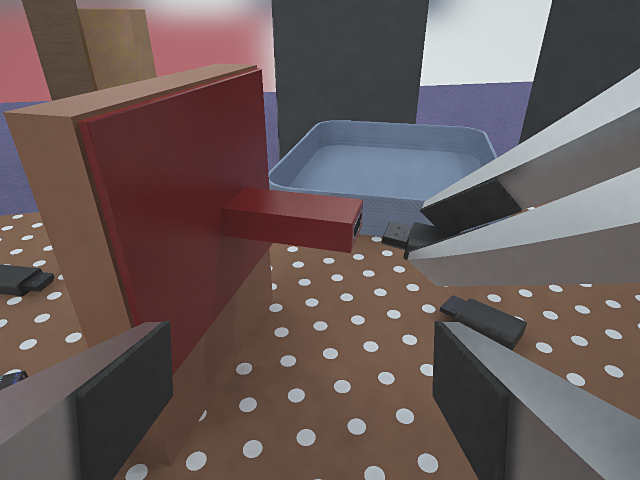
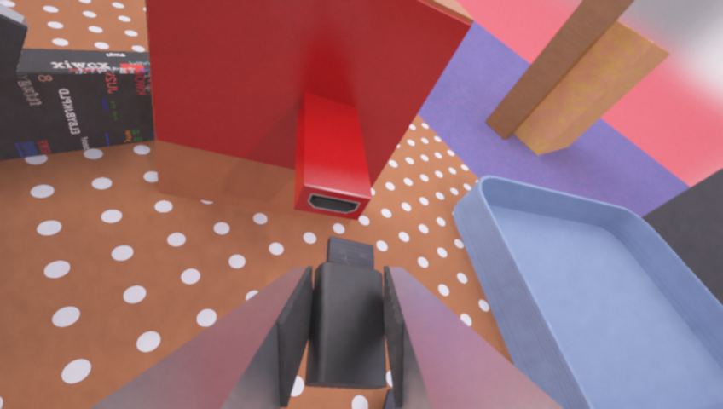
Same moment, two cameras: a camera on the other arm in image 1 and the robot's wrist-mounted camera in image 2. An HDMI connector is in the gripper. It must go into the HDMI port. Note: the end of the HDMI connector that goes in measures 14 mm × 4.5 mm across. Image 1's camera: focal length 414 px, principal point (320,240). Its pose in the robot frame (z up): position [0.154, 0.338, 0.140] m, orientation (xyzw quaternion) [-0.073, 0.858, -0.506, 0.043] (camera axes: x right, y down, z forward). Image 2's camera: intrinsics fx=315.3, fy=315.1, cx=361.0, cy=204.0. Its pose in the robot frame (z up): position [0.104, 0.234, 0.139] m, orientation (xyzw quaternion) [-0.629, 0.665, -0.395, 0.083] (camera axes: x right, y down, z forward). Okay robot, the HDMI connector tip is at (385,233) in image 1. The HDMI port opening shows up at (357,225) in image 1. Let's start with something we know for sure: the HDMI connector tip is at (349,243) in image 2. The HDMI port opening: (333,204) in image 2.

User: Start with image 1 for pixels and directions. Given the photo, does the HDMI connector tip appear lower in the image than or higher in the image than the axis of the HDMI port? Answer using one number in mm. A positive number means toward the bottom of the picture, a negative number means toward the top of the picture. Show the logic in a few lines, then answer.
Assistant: Tip at (385,233), HDMI port at (357,225)
Gap along the axis ≈ 9.7 mm
Pushed straight in, it lands at (360,230)
Its miss has a component of 4.6 px toward the bottom of the picture
Scale that way ≈ 2.65 px/mm
Offset = 4.6 / 2.65 = 1.7 mm
Answer: 1.7
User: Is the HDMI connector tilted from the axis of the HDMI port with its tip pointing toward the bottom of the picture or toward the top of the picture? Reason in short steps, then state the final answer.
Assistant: Tip at (385,233)
10 mm back along its center line: (411,240)
If it were straight, that would be at (411,236)
The difference has a component of 3.5 px toward the bottom of the picture
At about 2.66 px/mm, that's 3.5 / 2.66 = 1.3 mm
Its tail end leans asin(1.3 / 10) = 7° that way, so its tip points toward the top of the picture
Answer: Up
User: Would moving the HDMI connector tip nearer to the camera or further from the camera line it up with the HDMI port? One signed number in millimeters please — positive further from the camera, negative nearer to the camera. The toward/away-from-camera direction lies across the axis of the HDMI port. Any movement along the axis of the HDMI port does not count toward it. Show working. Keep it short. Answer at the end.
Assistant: Image 1: tip at (385,233), HDMI port at (357,225)
Image 2: tip at (349,243), HDMI port at (333,204)
Let g be the gap along the axis, d the offset away from image 1's camera, and s the offset downward in image 1
s ≈ 1.7 mm
In image 1 it looks 10.8 mm out along the axis: 0.99 g + 0.15 d = 10.8
In image 2 it looks 4.2 mm across the axis (right is positive): 0.66 d - 0.75 s = 4.2
Solving: g = 9.7 mm, d = 8.3 mm
Answer: -8.3
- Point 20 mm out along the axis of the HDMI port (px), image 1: (413,232)
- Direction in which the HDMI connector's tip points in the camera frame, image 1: [-0.94, -0.26, 0.23]
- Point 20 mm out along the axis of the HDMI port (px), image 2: (337,262)
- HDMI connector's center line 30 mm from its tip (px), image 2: (347,351)
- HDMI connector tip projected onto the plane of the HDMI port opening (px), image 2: (347,218)
